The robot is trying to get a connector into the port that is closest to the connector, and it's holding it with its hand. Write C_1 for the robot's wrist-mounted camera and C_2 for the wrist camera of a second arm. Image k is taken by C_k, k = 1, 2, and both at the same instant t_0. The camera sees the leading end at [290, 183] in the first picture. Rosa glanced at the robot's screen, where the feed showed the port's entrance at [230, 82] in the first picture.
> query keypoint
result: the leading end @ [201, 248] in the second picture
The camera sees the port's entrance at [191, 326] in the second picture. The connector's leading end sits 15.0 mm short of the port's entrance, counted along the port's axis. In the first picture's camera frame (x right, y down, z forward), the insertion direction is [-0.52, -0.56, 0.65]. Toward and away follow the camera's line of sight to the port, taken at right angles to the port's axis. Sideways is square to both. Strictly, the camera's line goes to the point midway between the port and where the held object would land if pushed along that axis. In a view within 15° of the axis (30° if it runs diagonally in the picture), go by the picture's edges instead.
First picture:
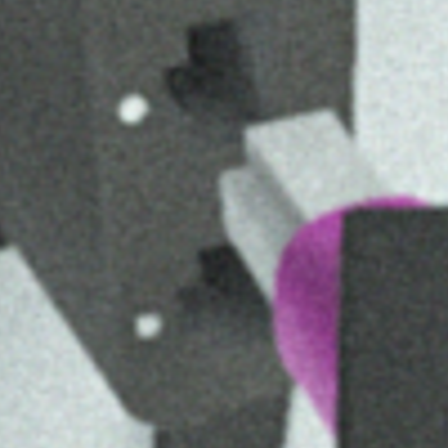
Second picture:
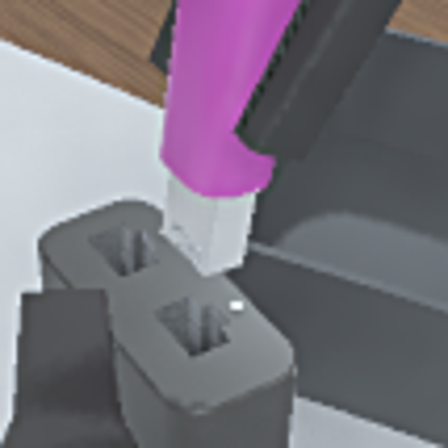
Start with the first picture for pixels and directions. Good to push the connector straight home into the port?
Not yet. Swing the connector's rear end 3 degrees right and 6 degrees farther from the camera, pivoting on its leading end. Move the connector 1.7 mm right and 0.9 mm farther from the camera. Then push it straight in.
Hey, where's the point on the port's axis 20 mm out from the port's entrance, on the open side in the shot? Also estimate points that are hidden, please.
[342, 209]
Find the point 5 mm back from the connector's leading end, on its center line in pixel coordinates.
[313, 216]
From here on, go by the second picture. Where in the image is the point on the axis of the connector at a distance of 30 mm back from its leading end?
[229, 77]
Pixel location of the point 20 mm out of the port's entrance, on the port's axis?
[190, 227]
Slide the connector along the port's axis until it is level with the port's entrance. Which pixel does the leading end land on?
[200, 321]
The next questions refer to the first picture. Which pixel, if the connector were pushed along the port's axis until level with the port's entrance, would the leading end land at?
[208, 88]
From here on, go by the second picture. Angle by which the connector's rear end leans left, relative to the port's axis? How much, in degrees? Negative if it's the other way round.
-7
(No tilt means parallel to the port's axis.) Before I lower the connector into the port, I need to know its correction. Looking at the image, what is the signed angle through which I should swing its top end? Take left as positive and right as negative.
7°
